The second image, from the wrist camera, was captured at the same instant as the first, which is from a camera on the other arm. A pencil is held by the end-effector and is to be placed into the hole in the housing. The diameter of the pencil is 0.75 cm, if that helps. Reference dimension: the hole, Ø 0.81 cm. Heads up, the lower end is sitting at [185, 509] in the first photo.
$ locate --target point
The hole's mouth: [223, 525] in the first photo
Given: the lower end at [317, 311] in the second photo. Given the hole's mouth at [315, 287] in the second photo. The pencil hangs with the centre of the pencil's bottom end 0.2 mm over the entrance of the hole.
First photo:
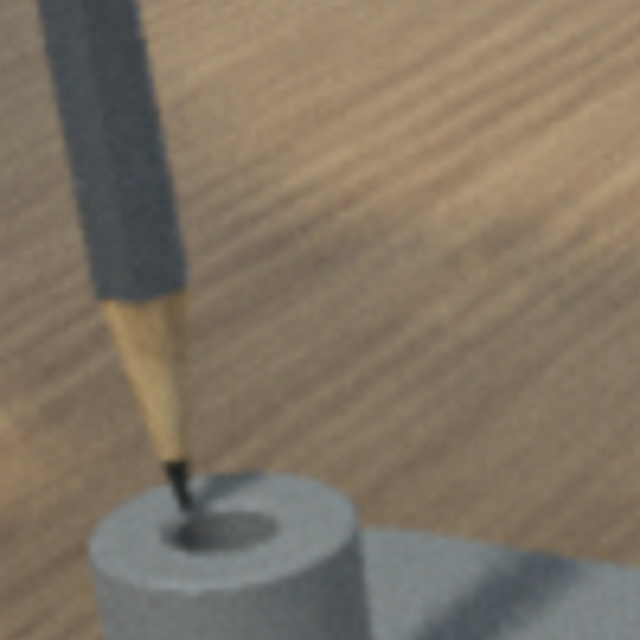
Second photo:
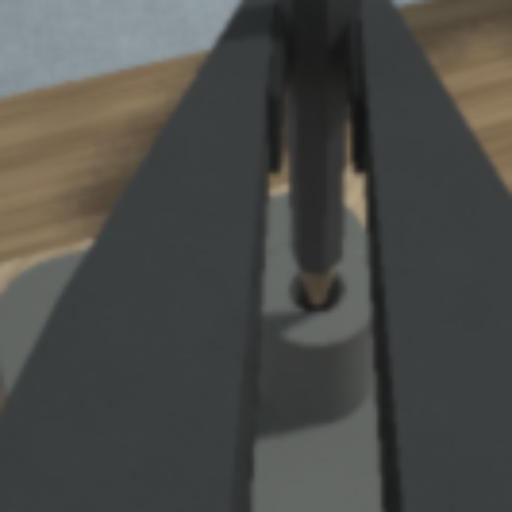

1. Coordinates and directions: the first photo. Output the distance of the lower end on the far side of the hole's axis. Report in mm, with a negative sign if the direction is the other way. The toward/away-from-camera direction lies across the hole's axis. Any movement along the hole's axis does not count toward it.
3
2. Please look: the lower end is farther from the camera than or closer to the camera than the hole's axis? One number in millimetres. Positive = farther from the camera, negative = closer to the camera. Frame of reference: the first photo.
3
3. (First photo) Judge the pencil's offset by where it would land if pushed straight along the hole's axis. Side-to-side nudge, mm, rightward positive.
3 mm
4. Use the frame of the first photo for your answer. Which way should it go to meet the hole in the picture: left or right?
Right
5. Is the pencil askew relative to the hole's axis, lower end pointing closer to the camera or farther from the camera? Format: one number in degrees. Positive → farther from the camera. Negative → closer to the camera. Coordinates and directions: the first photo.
-3
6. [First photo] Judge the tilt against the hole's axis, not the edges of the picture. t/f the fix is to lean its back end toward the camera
true
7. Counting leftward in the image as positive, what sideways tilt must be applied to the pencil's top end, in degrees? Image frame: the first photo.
-2°
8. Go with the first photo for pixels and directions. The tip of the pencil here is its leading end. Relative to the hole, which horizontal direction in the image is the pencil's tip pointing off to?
Right
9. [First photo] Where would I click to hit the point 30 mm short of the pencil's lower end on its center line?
[110, 119]
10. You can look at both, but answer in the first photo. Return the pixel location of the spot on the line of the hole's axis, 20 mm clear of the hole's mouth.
[187, 272]
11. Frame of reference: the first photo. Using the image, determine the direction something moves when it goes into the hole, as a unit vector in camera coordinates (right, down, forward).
[0.04, 0.87, 0.49]
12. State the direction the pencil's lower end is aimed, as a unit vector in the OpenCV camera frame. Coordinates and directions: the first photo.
[0.09, 0.89, 0.44]
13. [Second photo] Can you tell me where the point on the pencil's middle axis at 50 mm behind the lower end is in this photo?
[316, 121]
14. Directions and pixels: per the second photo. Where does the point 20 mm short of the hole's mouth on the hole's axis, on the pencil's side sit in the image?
[315, 212]
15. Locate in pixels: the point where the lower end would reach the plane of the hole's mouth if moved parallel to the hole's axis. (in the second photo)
[317, 311]
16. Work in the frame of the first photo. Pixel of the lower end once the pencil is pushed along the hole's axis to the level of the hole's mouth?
[185, 511]
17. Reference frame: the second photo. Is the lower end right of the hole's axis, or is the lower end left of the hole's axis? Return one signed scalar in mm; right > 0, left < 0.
0
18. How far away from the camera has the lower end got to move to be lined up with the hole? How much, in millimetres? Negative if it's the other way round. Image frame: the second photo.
4
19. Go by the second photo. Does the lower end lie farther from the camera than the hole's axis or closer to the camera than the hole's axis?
Closer
